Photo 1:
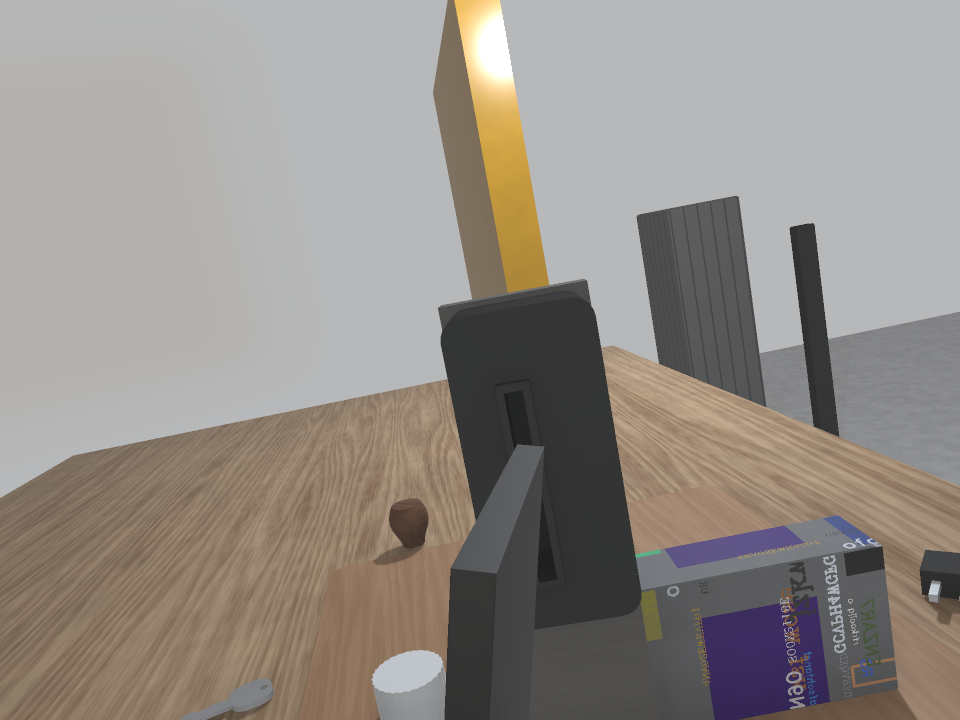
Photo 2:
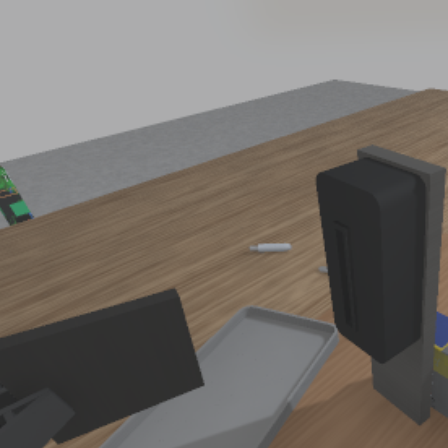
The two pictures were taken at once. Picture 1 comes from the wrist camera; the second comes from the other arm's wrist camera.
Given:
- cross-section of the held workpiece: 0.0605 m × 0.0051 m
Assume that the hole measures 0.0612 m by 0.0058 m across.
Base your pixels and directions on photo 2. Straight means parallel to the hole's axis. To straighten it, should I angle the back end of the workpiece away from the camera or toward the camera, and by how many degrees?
Toward the camera, 3 degrees
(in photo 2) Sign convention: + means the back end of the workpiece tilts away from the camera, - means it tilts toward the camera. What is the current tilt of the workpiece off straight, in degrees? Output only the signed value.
+3
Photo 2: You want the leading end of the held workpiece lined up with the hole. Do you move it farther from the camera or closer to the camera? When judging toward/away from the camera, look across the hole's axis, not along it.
farther
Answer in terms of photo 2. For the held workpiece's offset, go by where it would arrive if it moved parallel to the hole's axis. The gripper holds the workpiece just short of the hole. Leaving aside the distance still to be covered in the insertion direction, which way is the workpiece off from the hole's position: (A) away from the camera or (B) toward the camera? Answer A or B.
B
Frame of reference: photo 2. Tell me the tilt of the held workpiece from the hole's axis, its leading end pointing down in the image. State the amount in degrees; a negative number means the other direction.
8
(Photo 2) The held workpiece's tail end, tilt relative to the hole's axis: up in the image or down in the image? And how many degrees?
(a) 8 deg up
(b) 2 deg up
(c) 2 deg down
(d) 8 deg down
a
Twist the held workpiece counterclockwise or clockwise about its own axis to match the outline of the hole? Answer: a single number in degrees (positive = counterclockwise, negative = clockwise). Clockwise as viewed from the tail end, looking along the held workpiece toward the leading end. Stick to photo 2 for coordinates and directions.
13
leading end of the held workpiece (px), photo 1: [522, 597]
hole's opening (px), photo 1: [531, 488]
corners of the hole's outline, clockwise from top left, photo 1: [503, 393], [522, 390], [557, 579], [539, 582]
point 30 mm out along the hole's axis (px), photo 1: [534, 526]
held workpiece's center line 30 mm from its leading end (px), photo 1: [500, 682]
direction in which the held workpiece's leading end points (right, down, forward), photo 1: [0.17, -0.11, 0.98]
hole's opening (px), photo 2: [344, 282]
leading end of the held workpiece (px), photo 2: [191, 342]
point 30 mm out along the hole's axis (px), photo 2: [297, 306]
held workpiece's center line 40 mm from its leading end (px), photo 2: [84, 379]
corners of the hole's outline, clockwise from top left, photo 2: [335, 228], [342, 232], [352, 327], [345, 323]
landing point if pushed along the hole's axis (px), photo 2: [339, 269]
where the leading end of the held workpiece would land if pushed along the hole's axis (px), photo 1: [517, 468]
